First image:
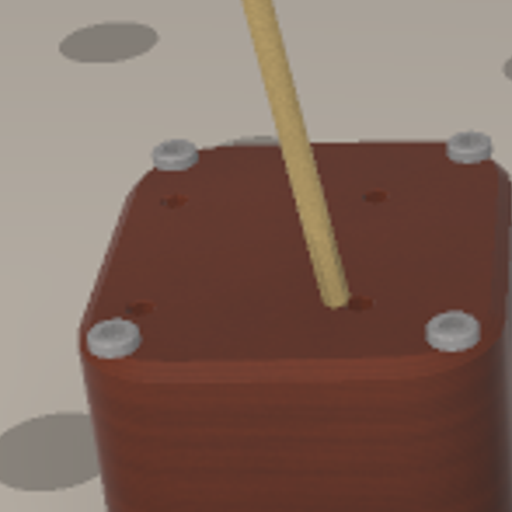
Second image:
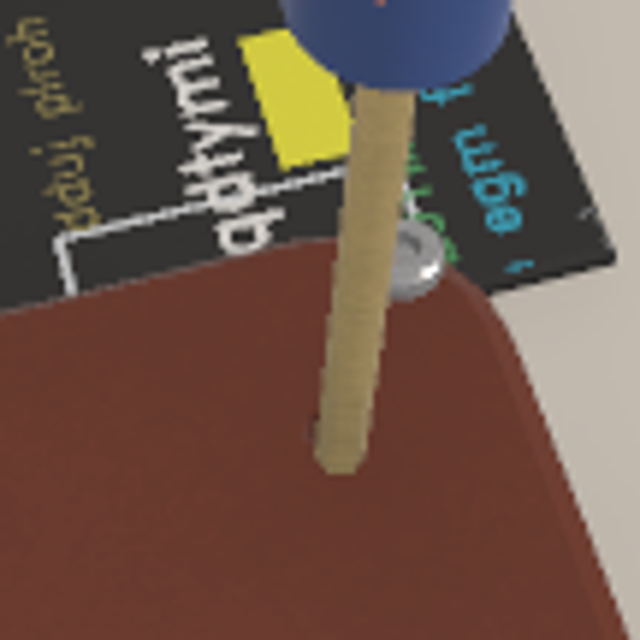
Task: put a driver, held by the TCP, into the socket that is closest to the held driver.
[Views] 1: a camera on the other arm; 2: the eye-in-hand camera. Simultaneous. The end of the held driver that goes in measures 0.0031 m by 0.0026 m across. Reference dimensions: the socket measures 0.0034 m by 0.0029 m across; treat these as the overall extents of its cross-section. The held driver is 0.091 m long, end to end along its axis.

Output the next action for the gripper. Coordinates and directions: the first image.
Swing the driver's rear end 8 deg to the right and 4 deg away from the viewer, pivoting on its tip. Turn it 13 deg anticlockwise, as seen from its rear end. Shift the driver 2.4 mm to the right. Then push it straight in.
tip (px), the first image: [337, 301]
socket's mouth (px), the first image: [359, 303]
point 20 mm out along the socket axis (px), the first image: [344, 142]
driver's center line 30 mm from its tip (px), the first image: [275, 68]
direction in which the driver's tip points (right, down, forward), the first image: [0.19, 0.78, 0.60]
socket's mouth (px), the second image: [329, 428]
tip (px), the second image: [339, 456]
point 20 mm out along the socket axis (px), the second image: [307, 221]
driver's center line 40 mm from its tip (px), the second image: [389, 58]
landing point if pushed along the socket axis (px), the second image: [340, 459]
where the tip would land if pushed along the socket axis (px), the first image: [337, 303]
